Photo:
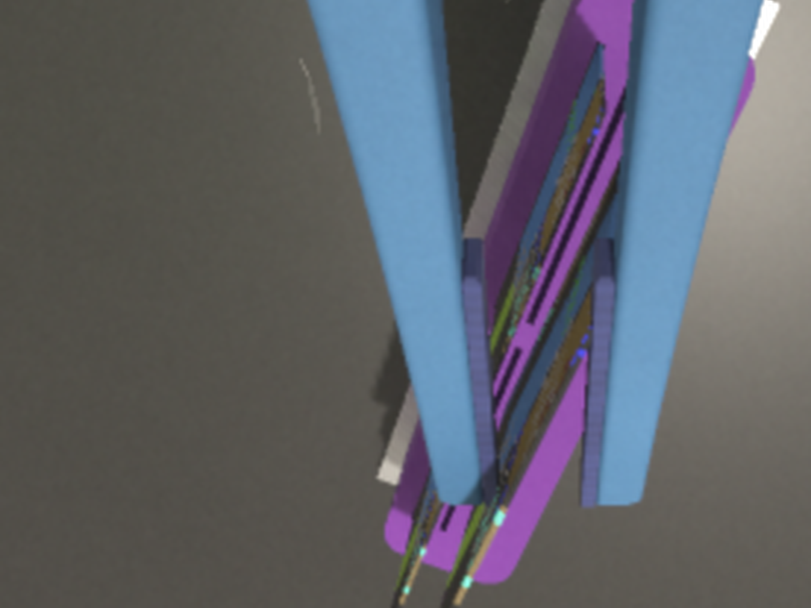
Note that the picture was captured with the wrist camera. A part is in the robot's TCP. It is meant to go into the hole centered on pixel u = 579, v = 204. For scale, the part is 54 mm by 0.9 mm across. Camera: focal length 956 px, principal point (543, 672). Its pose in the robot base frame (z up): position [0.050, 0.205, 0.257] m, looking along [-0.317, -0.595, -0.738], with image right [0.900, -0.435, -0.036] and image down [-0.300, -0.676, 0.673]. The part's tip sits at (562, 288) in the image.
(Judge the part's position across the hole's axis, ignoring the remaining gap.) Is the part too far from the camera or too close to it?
Too far from the camera, by 6.5 mm.
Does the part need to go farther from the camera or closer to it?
Closer to the camera, by 6.5 mm.
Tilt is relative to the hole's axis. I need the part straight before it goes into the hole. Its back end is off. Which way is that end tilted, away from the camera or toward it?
Toward the camera.
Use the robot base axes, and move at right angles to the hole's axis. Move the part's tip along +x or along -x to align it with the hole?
+x
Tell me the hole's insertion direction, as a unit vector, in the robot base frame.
[0.00, 0.00, -1.00]
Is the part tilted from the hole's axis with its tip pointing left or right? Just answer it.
Right
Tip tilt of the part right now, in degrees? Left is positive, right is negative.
-4°
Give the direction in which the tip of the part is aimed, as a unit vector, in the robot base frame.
[0.05, -0.07, -1.00]
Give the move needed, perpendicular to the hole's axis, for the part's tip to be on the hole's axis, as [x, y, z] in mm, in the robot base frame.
[5.5, 4.5, 0.0]
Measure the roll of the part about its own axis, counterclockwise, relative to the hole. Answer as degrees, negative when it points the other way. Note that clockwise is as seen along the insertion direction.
-1
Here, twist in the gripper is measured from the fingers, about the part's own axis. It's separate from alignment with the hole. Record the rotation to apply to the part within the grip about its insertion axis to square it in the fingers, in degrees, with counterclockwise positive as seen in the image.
+24°
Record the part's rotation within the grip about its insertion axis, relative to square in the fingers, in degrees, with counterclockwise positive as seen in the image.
-24°
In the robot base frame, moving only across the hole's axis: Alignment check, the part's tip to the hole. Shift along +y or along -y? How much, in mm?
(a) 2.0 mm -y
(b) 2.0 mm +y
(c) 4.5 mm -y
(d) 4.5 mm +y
d
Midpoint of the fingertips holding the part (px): (539, 490)
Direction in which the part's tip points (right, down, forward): [0.11, -0.64, 0.76]
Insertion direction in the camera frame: [0.04, -0.67, 0.74]
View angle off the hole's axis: 16°
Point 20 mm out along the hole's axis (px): (578, 237)
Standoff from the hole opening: 28.8 mm
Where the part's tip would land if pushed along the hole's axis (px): (565, 237)
